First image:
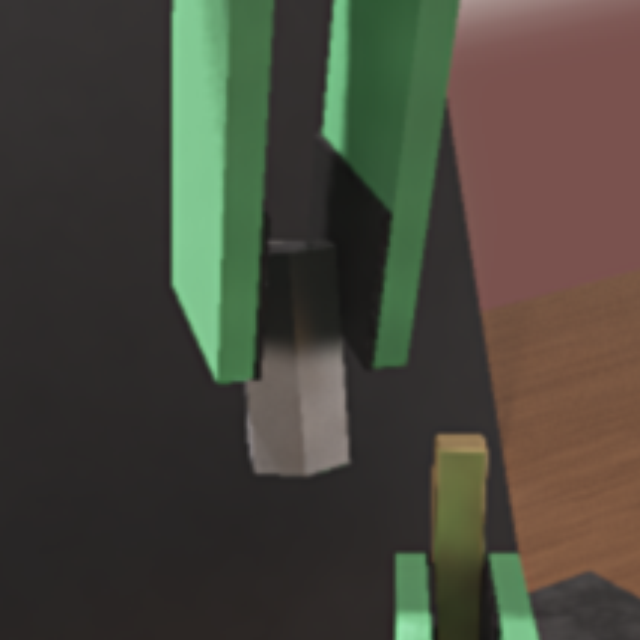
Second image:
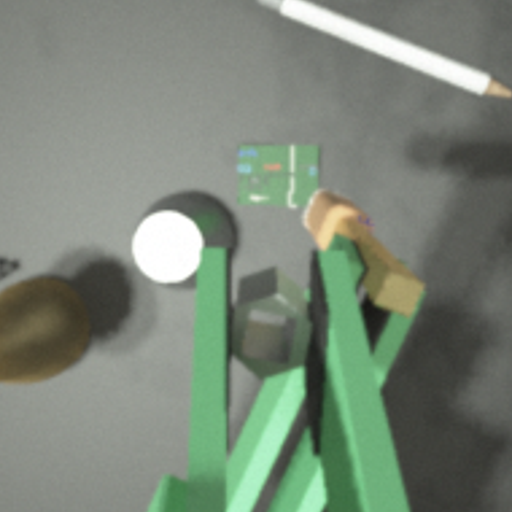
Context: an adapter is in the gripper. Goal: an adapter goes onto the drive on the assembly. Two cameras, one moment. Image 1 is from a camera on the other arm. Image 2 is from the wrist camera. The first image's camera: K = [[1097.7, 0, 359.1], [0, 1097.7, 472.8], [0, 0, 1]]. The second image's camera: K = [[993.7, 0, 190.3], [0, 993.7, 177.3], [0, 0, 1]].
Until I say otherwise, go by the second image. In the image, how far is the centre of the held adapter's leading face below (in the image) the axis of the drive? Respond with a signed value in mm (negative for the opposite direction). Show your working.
Leading end at (268, 302), drive at (400, 294)
Gap along the axis ≈ 0.4 mm
Pushed straight on, it lands at (268, 302)
Its miss has a component of 8.3 px down in the image
Scale that way ≈ 5.9 px/mm
Offset = 8.3 / 5.9 = 1.4 mm
Answer: 1.4

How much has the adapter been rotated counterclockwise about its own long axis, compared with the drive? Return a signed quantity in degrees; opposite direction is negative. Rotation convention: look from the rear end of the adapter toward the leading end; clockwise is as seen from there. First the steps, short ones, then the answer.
Across its leading end, its midline runs from (235, 295) to (300, 309)
Matched to the drive, that would run from (237, 289) to (298, 315)
So it's rolled about 12° counterclockwise
Answer: 12

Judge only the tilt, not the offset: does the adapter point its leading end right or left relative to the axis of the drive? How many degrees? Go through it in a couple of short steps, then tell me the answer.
Leading end at (268, 302)
20 mm back along its center line: (269, 329)
If it were straight, that would be at (275, 332)
The difference has a component of 6.3 px left
At about 6.83 px/mm, that's 6.3 / 6.83 = 0.9 mm
Its rear end leans asin(0.9 / 20) = 3° that way, so its leading end points right
Answer: 3 degrees right
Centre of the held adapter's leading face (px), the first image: (299, 461)
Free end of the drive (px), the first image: (460, 441)
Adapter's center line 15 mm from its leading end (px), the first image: (289, 337)
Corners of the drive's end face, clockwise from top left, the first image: (437, 435), (480, 435), (483, 447), (439, 447)
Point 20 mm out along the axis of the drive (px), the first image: (464, 283)
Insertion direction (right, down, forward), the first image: [0.01, 0.95, 0.32]
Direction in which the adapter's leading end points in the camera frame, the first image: [0.06, 0.95, 0.32]
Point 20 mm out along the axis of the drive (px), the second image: (425, 322)
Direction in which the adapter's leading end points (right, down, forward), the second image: [0.07, -0.07, 1.00]
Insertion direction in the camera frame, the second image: [0.03, -0.09, 1.00]
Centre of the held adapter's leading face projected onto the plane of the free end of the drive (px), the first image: (299, 465)
